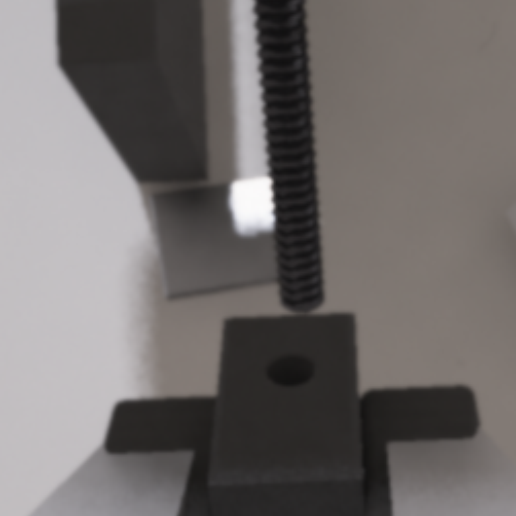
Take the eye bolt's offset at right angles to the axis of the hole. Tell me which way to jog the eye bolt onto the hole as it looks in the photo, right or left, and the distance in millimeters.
Left, 1 millimeter
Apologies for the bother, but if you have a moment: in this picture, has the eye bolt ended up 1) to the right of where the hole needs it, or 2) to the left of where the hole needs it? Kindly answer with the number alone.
1
